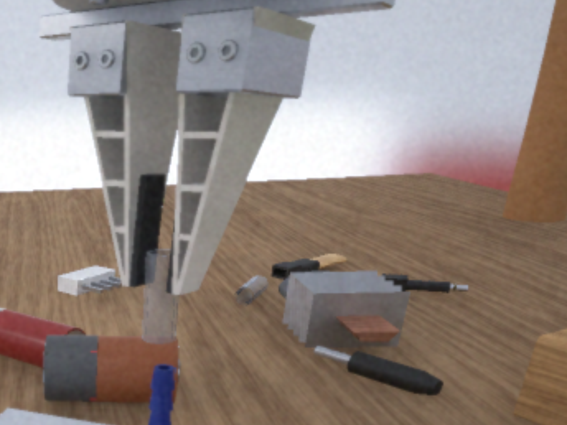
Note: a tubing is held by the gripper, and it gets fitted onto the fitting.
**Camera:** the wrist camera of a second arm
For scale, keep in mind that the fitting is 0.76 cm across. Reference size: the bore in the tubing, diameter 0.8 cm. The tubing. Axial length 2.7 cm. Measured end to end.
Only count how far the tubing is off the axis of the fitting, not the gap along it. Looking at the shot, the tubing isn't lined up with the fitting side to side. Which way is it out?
Left
